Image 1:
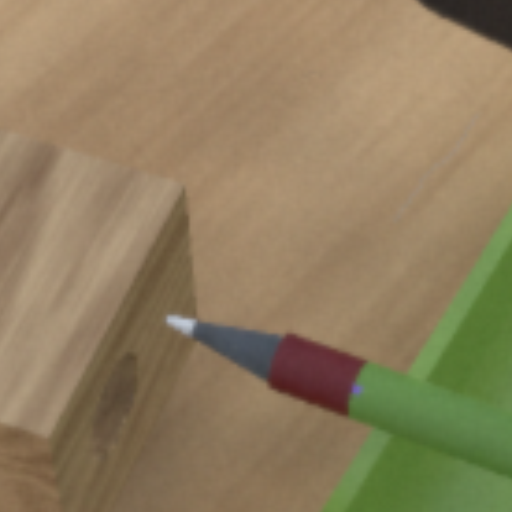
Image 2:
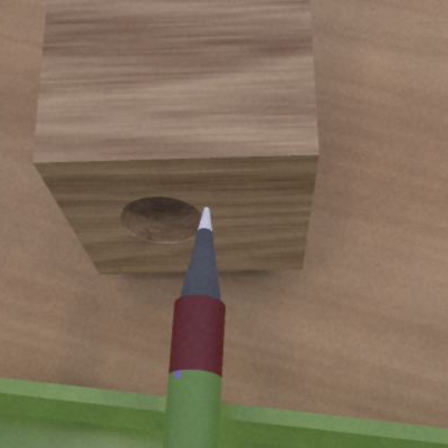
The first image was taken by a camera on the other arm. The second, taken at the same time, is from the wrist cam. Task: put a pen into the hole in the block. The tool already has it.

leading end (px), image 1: [167, 319]
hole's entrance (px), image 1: [114, 406]
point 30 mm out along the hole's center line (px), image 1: [344, 481]
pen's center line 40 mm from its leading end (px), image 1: [475, 432]
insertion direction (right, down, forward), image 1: [-0.93, -0.24, 0.27]
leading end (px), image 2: [206, 208]
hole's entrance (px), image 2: [162, 221]
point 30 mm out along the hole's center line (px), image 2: [159, 401]
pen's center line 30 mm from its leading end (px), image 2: [193, 411]
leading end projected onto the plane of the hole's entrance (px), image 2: [206, 183]
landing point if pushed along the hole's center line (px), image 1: [136, 309]
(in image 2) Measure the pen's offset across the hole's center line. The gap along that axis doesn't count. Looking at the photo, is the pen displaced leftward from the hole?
No
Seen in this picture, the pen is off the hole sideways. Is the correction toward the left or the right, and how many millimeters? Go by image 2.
Toward the left, 6.6 mm
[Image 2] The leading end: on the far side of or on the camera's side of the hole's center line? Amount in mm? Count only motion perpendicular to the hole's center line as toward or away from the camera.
camera's side, 10.6 mm
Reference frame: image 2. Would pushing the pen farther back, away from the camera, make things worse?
No
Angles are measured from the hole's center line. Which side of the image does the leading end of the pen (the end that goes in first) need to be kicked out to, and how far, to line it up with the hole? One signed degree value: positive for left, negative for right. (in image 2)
3°
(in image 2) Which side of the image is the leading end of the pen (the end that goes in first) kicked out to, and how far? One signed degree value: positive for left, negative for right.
-3°
